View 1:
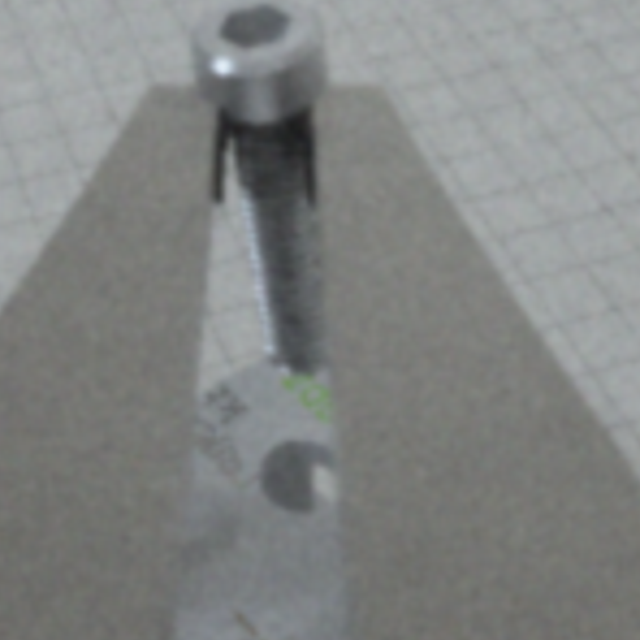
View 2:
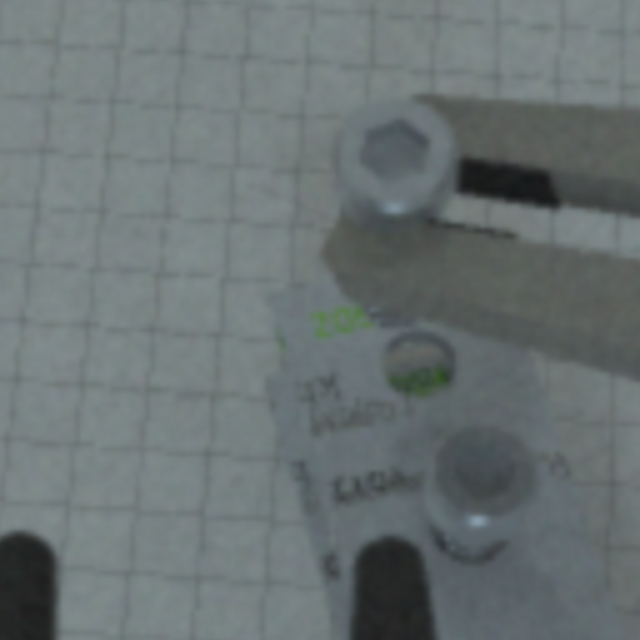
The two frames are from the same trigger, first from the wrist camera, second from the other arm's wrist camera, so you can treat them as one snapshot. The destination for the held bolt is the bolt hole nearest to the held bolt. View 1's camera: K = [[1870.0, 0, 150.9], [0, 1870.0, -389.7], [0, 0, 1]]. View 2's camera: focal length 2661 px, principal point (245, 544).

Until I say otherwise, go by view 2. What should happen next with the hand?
Swing the held bolt's tail end 3° right and 6° away from the camera, pivoting on its tip. Move the held bolt 4.0 mm right and 1.5 mm toward the camera. Then push it straight in.
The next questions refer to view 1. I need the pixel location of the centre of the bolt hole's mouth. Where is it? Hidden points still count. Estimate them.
(301, 475)
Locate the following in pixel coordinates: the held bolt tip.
(304, 349)
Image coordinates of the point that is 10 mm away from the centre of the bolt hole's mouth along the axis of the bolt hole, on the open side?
(301, 400)
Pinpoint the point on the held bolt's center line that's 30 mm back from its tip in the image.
(266, 101)
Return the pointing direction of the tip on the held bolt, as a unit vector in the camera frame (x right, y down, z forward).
[0.15, 0.92, 0.37]
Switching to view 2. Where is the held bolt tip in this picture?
(393, 298)
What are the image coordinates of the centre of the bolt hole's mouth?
(419, 364)
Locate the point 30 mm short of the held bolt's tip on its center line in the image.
(394, 187)
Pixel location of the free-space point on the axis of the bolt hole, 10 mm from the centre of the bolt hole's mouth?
(426, 324)
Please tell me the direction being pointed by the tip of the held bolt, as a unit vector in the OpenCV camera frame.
[0.05, 0.28, 0.96]
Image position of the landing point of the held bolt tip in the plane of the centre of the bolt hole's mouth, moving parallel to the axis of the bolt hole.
(387, 347)
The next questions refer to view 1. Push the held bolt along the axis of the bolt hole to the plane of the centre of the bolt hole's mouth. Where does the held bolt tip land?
(304, 441)
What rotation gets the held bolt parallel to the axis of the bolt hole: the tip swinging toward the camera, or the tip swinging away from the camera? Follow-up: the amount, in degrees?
Away, 1°
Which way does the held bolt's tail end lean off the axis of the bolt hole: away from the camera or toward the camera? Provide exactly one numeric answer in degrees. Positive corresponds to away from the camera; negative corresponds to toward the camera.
1
